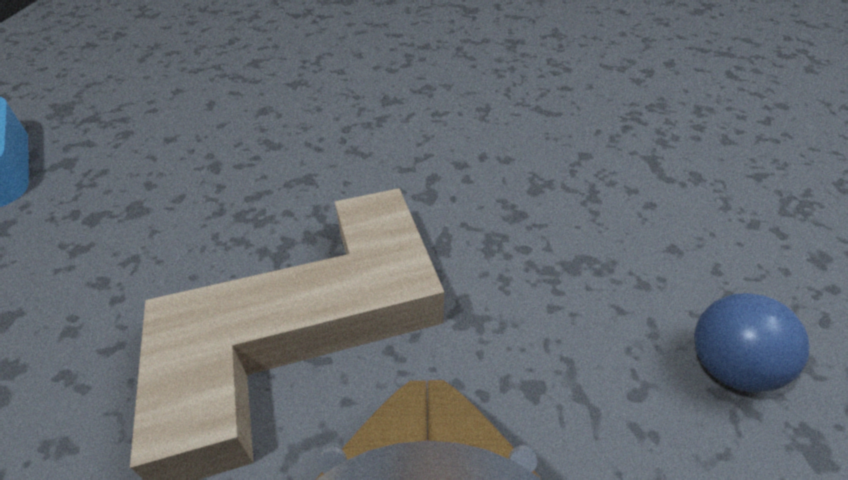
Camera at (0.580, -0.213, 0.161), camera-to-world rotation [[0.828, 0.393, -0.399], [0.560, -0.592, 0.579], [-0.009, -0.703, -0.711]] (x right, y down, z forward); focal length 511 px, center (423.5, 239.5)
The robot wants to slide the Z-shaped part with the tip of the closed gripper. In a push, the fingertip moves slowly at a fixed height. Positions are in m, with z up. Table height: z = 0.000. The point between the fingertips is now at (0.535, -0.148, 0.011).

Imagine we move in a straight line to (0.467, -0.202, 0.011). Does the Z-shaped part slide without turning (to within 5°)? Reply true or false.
false
